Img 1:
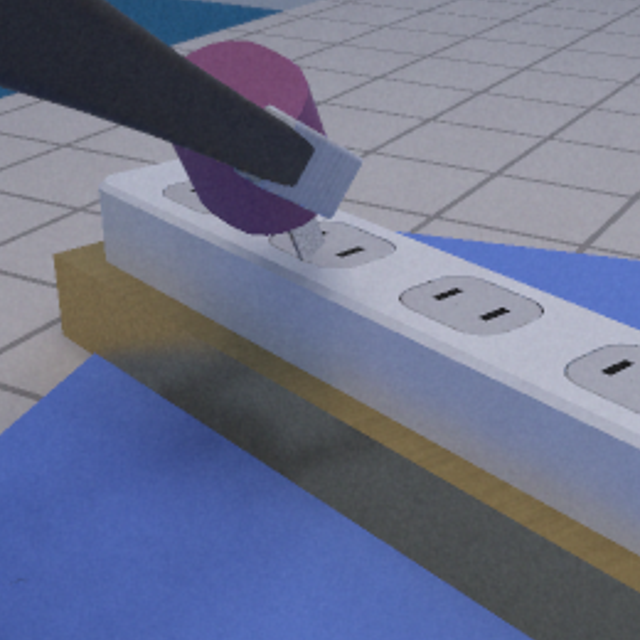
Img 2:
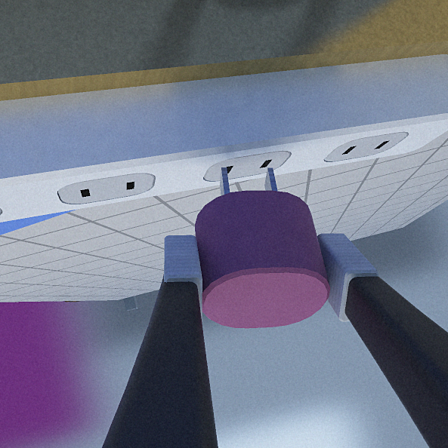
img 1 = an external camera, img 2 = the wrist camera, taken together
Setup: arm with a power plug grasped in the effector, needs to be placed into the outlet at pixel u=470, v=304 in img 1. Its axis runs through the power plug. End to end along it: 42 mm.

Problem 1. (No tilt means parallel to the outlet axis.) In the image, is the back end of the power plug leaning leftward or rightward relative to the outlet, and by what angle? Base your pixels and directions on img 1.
Leftward, 12°
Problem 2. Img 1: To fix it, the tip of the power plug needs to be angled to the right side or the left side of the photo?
It needs to be angled to the left side.
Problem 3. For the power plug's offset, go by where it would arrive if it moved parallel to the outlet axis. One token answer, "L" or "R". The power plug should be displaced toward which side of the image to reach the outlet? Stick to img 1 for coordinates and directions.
R
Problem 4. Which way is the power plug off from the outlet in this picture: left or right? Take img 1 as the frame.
left
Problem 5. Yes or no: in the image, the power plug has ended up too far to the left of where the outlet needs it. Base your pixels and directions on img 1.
Yes
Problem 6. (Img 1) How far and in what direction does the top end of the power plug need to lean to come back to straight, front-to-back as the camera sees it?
30° away from the camera
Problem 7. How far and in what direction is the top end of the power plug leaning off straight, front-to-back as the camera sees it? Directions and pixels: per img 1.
30° toward the camera
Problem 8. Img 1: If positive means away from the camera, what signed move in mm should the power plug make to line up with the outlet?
-16.0 mm
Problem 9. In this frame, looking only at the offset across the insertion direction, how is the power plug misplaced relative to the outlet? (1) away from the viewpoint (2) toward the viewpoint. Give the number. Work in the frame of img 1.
1
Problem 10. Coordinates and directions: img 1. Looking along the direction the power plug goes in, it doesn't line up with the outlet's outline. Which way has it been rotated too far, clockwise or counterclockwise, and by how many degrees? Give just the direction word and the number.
counterclockwise 2
